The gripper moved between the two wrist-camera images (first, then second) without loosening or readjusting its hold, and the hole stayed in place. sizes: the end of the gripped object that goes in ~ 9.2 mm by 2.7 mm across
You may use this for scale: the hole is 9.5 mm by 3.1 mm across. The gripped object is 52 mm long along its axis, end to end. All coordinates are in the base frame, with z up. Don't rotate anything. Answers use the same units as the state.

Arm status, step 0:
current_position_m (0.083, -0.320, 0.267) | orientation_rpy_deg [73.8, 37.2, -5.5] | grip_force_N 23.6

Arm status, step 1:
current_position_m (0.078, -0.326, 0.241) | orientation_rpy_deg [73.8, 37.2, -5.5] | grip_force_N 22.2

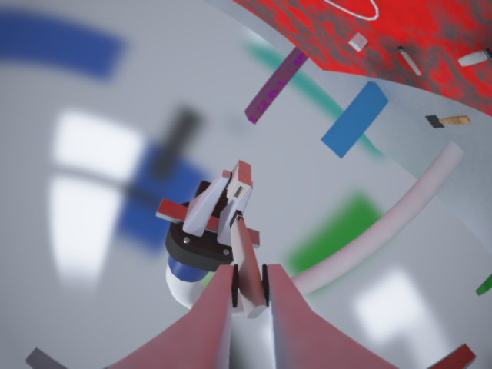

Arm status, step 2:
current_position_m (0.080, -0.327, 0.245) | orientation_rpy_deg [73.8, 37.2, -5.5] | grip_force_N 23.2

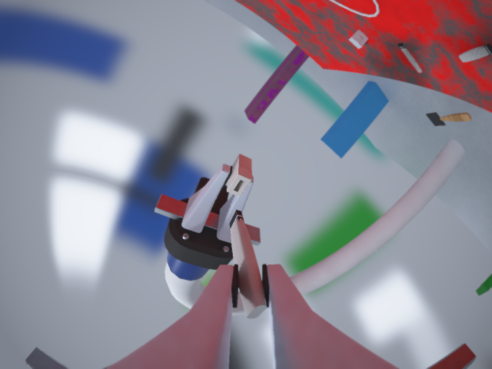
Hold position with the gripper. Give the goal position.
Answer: (0.080, -0.327, 0.245)
